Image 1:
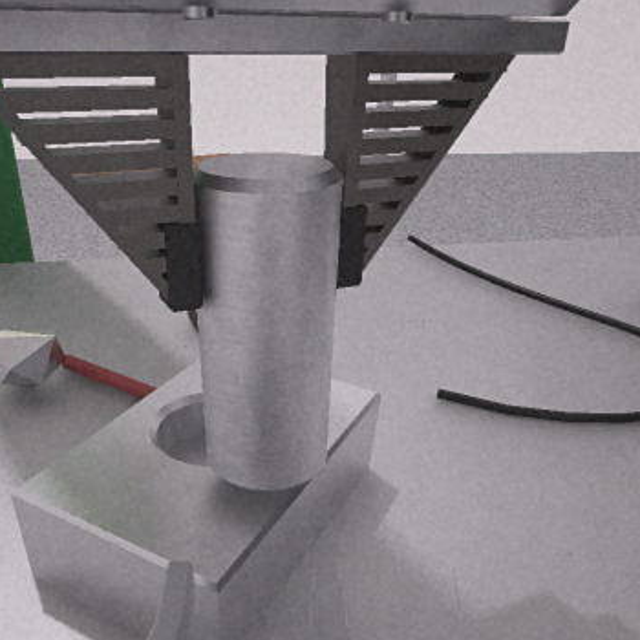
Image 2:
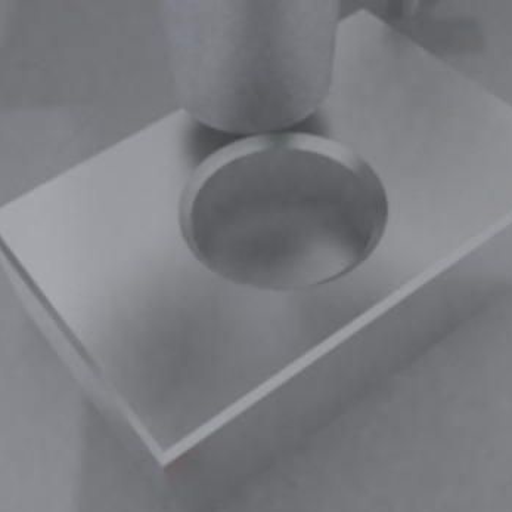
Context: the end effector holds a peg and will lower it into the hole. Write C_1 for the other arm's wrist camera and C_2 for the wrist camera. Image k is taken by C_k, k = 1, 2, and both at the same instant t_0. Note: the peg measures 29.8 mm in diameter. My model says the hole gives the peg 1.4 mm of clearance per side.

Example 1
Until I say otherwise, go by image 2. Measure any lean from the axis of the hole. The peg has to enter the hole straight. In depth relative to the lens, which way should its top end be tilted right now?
Away from the lens

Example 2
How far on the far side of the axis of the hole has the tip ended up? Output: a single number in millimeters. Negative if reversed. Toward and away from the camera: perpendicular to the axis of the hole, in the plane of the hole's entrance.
25.8

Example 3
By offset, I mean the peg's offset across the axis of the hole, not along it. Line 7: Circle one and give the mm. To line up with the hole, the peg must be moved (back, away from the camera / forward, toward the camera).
Forward, toward the camera, 25.8 mm

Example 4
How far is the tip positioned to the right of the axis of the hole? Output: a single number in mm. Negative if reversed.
-5.1

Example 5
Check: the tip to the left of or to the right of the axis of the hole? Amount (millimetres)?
Left, 5.1 mm

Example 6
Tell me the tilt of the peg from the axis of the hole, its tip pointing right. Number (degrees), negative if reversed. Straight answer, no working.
-1

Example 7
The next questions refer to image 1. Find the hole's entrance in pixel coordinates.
(214, 426)

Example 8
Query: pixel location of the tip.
(267, 459)

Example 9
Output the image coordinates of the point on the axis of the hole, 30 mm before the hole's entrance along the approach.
(212, 329)

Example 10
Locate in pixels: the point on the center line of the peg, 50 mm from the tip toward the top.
(265, 262)

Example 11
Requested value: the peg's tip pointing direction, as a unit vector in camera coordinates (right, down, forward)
[0.00, 0.82, 0.57]

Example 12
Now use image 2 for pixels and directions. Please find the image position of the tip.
(251, 82)

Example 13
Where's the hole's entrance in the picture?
(281, 205)

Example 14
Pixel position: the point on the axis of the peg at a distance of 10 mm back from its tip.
(250, 37)

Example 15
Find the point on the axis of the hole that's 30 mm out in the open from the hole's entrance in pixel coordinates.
(282, 56)

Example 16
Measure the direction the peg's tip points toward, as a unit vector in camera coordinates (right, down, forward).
[0.05, 0.47, 0.88]

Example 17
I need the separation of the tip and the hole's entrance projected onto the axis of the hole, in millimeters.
5.4 mm

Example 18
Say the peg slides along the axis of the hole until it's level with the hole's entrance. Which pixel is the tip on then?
(252, 106)

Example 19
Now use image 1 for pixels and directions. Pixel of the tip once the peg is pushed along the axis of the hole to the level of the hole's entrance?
(266, 476)

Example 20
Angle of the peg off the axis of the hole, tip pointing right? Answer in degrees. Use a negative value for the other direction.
2

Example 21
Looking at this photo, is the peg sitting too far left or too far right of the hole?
It's sitting too far right.

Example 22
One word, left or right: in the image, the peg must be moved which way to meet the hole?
left
